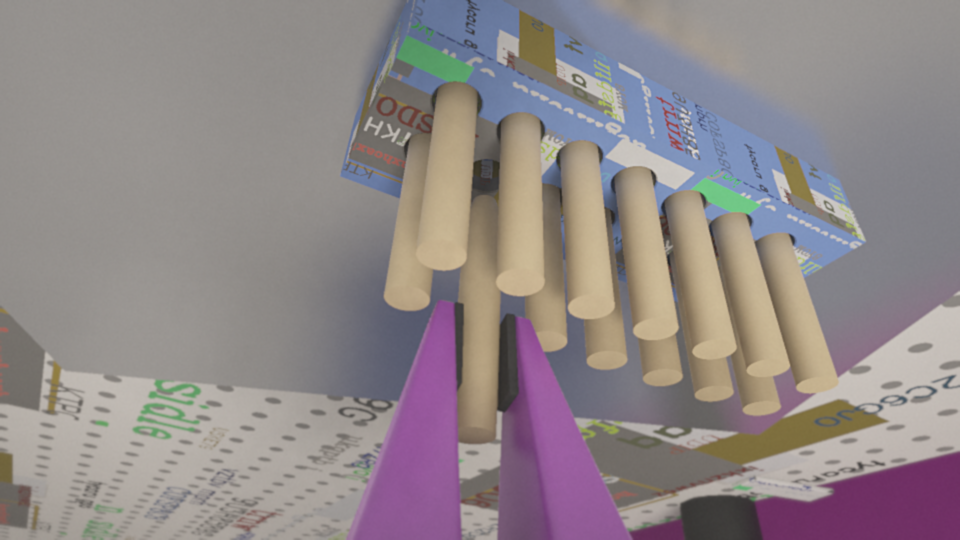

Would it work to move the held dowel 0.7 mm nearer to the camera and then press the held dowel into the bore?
Yes. It's already straight, so go ahead.
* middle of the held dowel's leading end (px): x=484, y=203
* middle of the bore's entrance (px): x=486, y=176
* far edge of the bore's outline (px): x=486, y=192
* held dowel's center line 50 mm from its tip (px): x=472, y=421
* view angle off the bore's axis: 45°
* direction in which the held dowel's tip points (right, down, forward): [0.04, -0.81, 0.59]
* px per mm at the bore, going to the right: 4.4
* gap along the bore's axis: 7.4 mm
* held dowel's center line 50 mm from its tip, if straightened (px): x=473, y=421
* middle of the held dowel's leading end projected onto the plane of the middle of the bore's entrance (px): x=485, y=178
